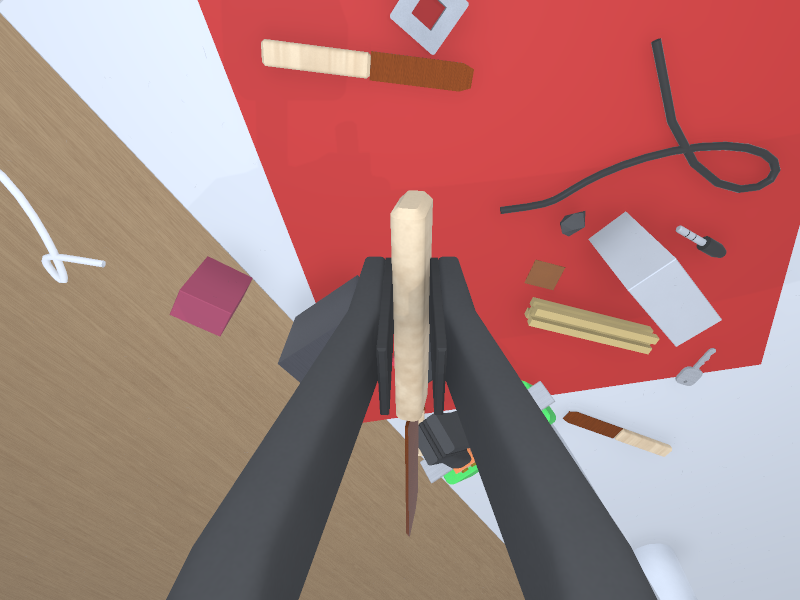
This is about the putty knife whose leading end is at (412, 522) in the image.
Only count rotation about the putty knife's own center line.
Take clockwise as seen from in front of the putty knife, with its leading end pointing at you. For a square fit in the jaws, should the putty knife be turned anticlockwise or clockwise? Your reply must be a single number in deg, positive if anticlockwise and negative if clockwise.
-12

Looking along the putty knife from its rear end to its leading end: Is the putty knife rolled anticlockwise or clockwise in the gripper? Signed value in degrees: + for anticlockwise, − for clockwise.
-12
